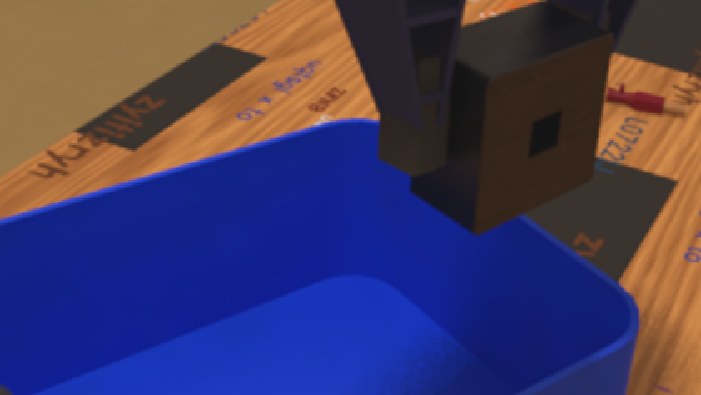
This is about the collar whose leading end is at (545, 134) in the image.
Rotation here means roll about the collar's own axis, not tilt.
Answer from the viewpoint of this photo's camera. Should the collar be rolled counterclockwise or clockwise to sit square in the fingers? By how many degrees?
Clockwise, 4°
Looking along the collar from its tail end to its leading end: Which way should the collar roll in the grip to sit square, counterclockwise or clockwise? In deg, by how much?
Counterclockwise, 4°
